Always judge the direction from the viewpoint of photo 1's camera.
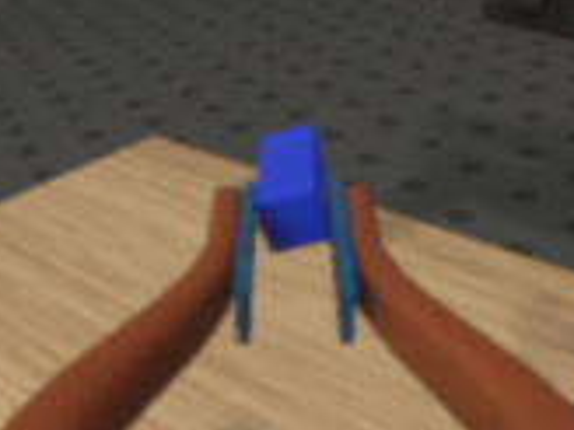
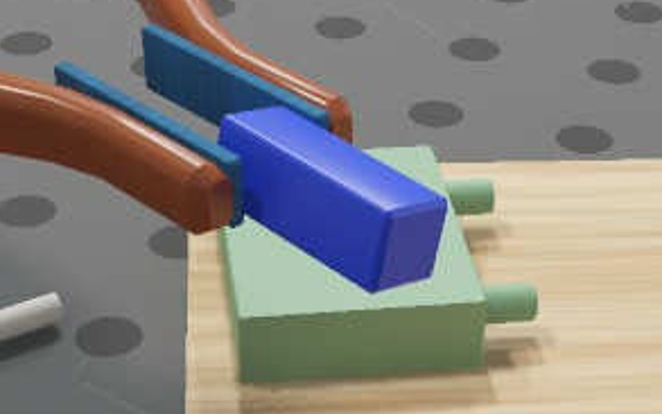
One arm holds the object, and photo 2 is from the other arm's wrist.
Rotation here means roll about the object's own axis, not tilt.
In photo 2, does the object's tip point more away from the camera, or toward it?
toward
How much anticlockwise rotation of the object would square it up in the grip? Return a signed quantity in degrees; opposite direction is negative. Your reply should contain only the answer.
-15.3
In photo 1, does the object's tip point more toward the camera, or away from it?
away
